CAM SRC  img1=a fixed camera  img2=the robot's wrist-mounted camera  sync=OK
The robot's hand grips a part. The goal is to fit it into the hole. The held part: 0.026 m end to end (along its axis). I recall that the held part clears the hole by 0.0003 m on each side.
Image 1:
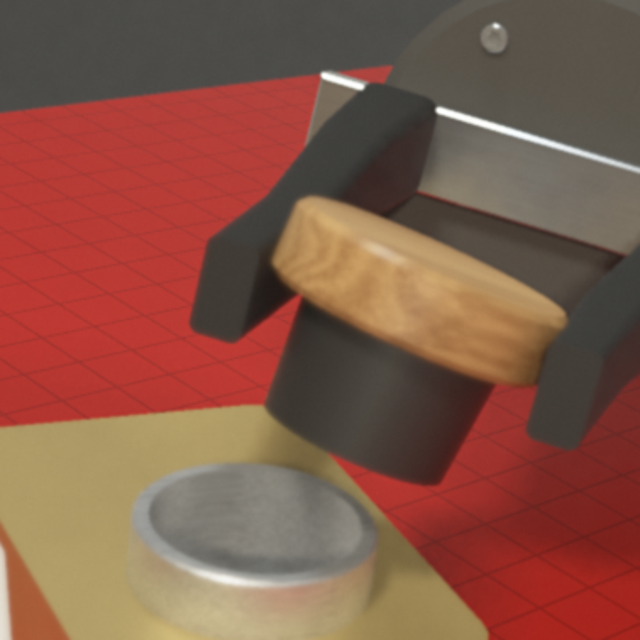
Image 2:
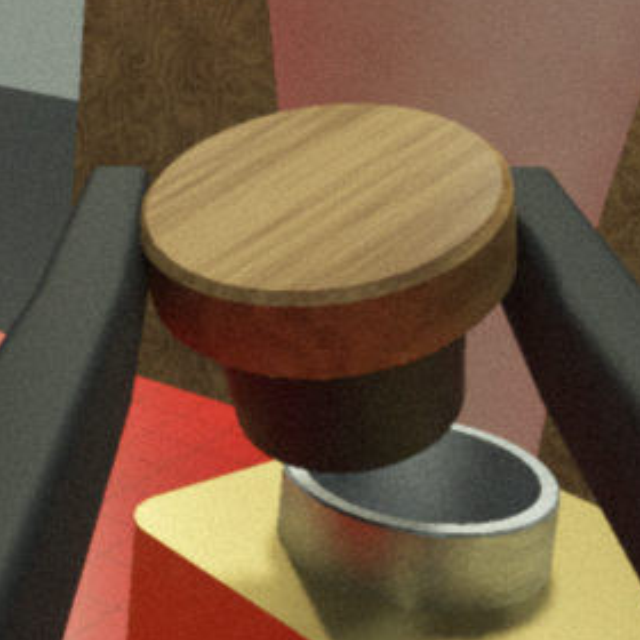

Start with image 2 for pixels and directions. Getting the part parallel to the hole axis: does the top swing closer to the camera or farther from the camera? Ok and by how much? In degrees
farther, 19 degrees

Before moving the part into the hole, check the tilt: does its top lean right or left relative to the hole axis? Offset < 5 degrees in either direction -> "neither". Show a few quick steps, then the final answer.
Lower end at (348, 393)
20 mm back along its center line: (327, 237)
If it were straight, that would be at (367, 213)
The difference has a component of 33.9 px left
At about 9.77 px/mm, that's 33.9 / 9.77 = 3.5 mm
Its top leans asin(3.5 / 20) = 10° that way, so its lower end points right
Final answer: left

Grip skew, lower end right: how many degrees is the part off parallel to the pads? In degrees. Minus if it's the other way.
+8

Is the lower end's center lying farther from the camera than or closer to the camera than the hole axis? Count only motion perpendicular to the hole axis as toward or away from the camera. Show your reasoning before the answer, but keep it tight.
Image 2: lower end at (348, 393), hole at (420, 468)
Image 1: lower end at (353, 441), hole at (256, 519)
Let g be the gap along the axis, d the offset away from image 2's camera, and s the offset to the right in image 2
s ≈ -8.6 mm
In image 2 it looks 6.6 mm out along the axis: 0.92 g + 0.4 d + 0.01 s = 6.6
In image 1 it looks 11.1 mm out along the axis: 0.87 g - 0.44 d + 0.2 s = 11.1
Solving: g = 10.7 mm, d = -7.9 mm
Final answer: closer
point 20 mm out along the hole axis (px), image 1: (272, 377)
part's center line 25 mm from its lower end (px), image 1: (434, 263)
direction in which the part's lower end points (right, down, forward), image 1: [-0.41, 0.89, 0.17]
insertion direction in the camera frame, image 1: [-0.15, 0.89, 0.43]
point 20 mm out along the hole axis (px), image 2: (439, 299)
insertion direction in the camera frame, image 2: [-0.08, 0.98, 0.18]
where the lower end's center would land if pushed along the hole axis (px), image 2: (339, 486)
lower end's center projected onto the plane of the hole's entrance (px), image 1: (343, 515)

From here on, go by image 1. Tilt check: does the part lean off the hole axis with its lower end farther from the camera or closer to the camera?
closer

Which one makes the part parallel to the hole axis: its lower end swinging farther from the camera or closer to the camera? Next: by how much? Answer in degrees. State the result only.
farther, 14 degrees
